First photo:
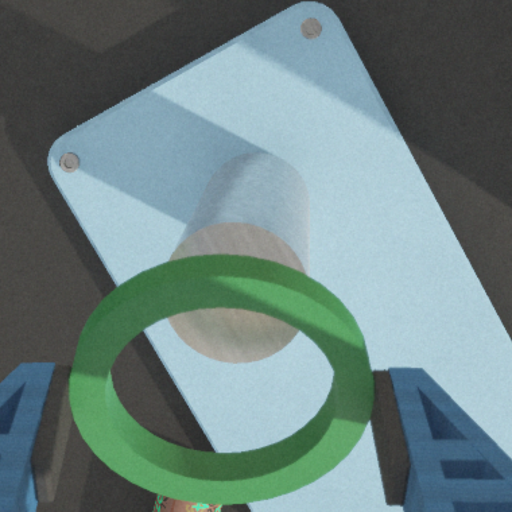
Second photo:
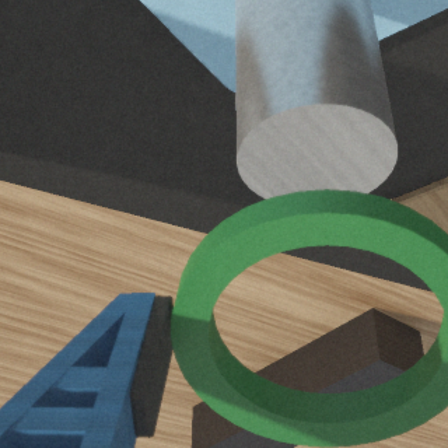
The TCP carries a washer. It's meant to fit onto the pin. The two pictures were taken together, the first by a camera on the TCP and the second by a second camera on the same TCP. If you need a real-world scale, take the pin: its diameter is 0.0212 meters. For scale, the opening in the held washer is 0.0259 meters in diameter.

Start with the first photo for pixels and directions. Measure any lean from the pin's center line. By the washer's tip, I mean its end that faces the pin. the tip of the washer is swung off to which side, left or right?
left
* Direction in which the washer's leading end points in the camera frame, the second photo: [0.00, -0.47, 0.88]
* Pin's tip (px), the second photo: (317, 159)
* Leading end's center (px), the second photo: (328, 311)
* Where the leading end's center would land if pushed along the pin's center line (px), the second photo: (313, 154)
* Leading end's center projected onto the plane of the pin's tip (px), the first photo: (238, 300)
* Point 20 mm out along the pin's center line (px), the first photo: (220, 354)
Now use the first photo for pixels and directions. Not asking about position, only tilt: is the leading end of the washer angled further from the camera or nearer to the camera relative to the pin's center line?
Nearer
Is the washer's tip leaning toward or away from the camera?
It's leaning toward the camera.
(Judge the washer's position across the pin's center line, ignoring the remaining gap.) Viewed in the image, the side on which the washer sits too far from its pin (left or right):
Right
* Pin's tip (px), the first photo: (234, 293)
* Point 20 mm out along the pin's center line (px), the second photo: (331, 293)
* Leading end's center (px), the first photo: (222, 373)
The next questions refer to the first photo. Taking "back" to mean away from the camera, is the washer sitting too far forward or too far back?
too far back
